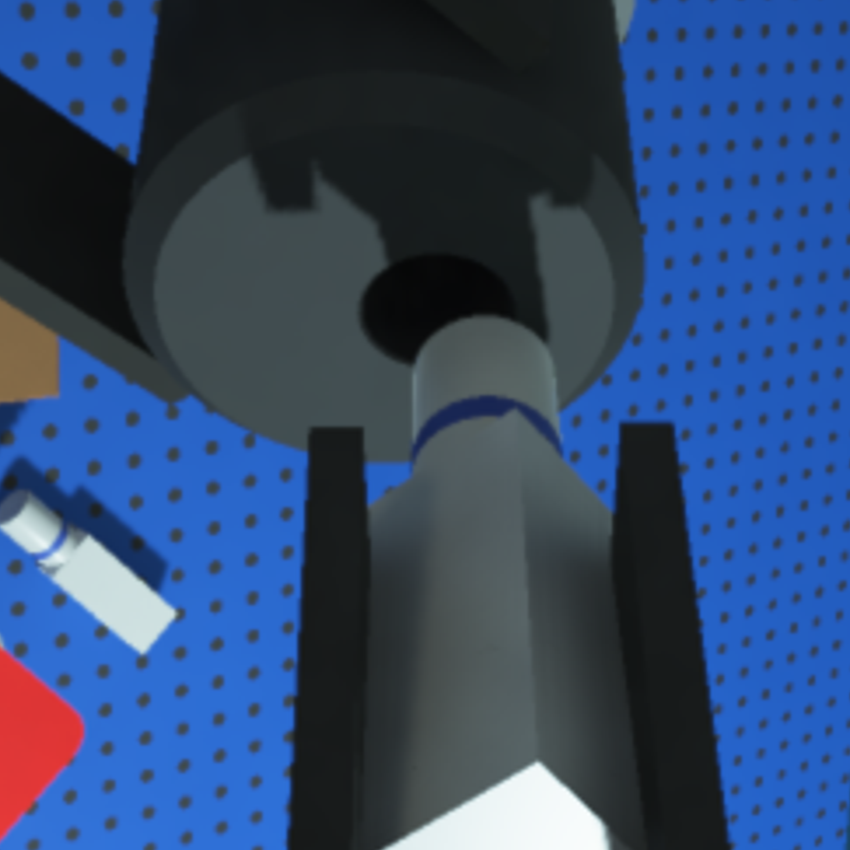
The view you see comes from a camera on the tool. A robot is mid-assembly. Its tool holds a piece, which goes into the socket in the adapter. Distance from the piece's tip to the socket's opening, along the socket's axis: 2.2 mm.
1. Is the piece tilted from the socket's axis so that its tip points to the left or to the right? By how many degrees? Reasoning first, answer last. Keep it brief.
Tip at (483, 374)
30 mm back along its center line: (493, 632)
If it were straight, that would be at (495, 705)
The difference has a component of 1.3 px to the left
At about 15.82 px/mm, that's 1.3 / 15.82 = 0.1 mm
Its back end leans asin(0.1 / 30) = 0° that way
Answer: 0°
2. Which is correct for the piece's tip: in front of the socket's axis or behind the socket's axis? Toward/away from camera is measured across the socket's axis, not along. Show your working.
Tip at (483, 374), socket at (437, 313)
Gap along the axis ≈ 2.2 mm
Pushed straight in, it lands at (483, 354)
Its miss has a component of 42.2 px away from the viewer
Scale that way ≈ 9.73 px/mm
Offset = 42.2 / 9.73 = 4.3 mm
Answer: Behind
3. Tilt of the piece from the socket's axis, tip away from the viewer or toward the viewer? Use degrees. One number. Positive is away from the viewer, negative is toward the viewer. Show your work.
If it were straight, the piece would be seen about 45° from end-on
It's seen about 32° from end-on
Its back end leans 45 - 32 = 13° toward the viewer, so its tip points away from the viewer
Answer: +13
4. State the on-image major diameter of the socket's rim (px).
150 px
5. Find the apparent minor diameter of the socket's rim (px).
110 px
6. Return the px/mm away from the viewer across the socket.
10.0
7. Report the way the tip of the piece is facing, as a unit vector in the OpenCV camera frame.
[-0.01, -0.60, 0.80]
